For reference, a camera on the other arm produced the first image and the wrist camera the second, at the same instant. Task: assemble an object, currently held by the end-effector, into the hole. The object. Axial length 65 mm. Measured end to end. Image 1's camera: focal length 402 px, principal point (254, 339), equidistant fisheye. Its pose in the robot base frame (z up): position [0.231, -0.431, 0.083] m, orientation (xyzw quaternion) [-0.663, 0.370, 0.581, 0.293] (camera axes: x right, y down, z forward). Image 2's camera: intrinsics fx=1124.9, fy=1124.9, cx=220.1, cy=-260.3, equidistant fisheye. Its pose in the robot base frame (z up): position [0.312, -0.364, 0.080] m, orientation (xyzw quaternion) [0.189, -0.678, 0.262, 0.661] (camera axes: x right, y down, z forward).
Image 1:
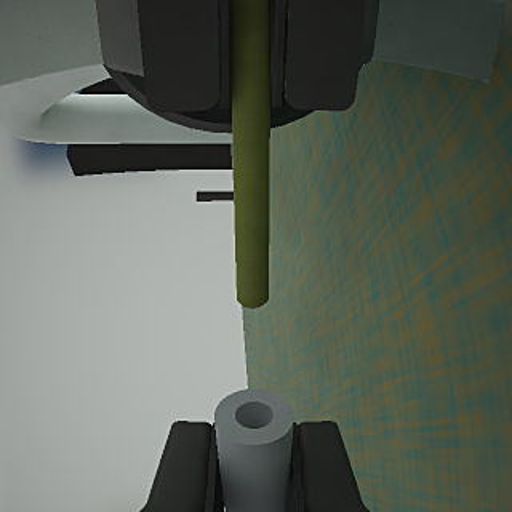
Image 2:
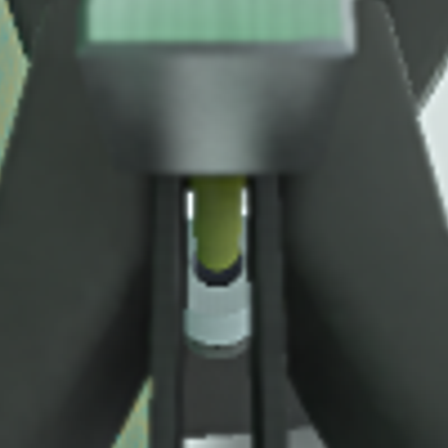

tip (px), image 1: (252, 303)
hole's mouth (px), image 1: (254, 414)
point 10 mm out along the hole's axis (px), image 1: (253, 362)
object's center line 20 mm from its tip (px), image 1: (251, 146)
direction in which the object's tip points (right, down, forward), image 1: [0.01, 0.83, 0.56]
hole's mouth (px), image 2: (217, 262)
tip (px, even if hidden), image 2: (217, 250)
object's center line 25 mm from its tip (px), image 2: (216, 183)
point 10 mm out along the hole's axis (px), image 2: (217, 243)
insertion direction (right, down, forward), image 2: [0.00, 0.61, 0.79]
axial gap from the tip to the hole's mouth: 17.9 mm
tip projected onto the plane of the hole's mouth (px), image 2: (217, 282)
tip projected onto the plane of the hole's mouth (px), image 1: (253, 404)

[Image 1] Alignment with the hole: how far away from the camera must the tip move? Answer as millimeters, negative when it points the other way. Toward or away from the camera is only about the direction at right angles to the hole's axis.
-2.3

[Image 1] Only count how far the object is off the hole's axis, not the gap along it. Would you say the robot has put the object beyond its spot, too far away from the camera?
Yes

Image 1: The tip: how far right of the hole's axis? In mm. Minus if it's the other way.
-0.1

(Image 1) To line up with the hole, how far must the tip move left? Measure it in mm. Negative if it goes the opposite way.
-0.1

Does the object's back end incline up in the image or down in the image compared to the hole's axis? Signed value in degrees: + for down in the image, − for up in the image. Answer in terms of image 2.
0
